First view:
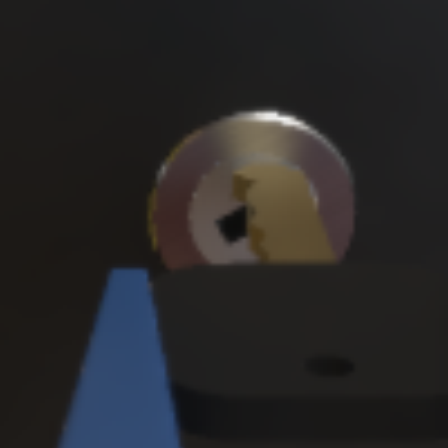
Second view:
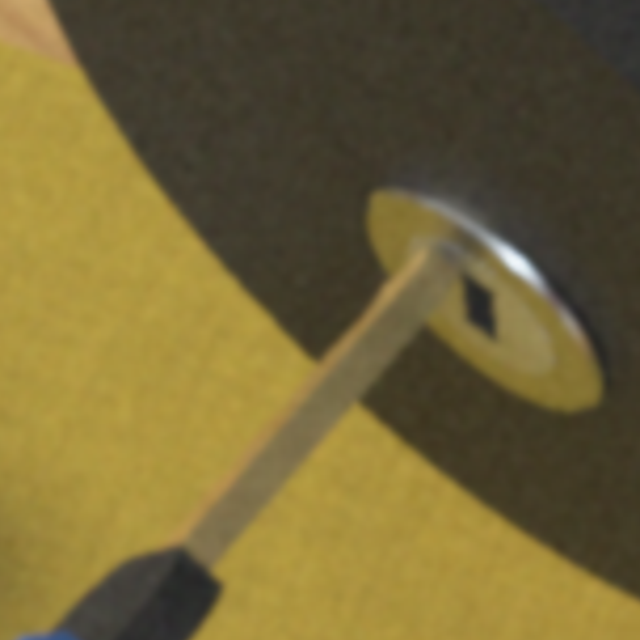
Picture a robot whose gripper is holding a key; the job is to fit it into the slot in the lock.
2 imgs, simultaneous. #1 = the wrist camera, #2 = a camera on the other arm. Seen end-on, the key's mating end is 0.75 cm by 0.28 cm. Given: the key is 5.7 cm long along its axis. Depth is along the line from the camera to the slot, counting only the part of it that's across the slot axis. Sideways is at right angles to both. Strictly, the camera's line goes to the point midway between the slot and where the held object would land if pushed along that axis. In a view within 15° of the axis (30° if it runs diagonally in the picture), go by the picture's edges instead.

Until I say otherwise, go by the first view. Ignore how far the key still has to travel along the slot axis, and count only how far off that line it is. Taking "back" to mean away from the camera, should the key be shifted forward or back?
back
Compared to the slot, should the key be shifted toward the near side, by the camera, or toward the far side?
Toward the far side, 3.9 mm.
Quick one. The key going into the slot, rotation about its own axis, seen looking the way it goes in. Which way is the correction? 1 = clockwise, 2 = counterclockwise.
2
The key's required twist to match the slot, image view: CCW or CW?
CCW
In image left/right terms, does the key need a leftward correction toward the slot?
Yes
